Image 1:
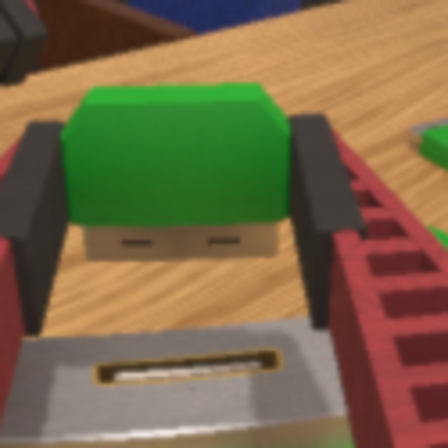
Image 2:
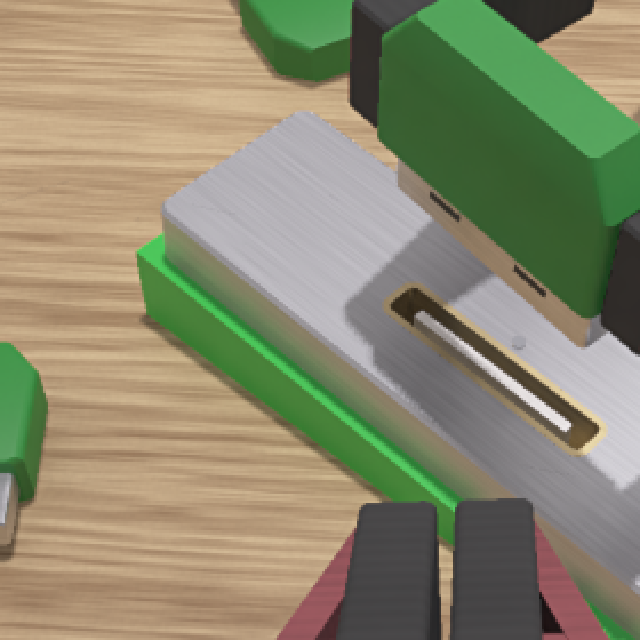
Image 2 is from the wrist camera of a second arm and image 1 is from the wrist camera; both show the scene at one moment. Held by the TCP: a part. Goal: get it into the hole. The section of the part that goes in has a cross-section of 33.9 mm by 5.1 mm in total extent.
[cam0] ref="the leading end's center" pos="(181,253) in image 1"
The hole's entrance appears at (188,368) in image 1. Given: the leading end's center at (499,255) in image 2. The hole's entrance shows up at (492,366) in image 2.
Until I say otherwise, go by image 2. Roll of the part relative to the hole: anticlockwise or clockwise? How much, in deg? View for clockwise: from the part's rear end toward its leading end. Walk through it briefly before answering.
Across its leading end, its midline runs from (407,175) to (597,341)
Matched to the hole, that would run from (397,181) to (607,333)
So it's rolled about 6° clockwise
Answer: clockwise, 6 deg

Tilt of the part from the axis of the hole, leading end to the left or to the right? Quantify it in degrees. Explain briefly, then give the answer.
Leading end at (499,255)
30 mm back along its center line: (525,74)
If it were straight, that would be at (525,74)
The difference has a component of 0.0 px to the left
At about 9.3 px/mm, that's 0.0 / 9.3 = 0.0 mm
Its rear end leans asin(0.0 / 30) = 0° that way
Answer: 0 deg

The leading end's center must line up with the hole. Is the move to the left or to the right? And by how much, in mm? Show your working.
Leading end at (499,255), hole at (492,366)
Gap along the axis ≈ 24.9 mm
Pushed straight in, it lands at (481,375)
Its miss has a component of 9.1 px to the left
Scale that way ≈ 7.47 px/mm
Offset = 9.1 / 7.47 = 1.2 mm
Answer: right, 1.2 mm
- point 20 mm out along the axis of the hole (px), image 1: (184,283)
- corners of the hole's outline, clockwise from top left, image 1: (97,365), (275,350), (280,367), (97,383)
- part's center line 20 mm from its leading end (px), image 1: (176,152)
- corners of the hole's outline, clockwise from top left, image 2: (386,306), (413,285), (603,428), (577,453)
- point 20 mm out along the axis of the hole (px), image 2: (506,270)
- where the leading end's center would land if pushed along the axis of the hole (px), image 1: (186,360)
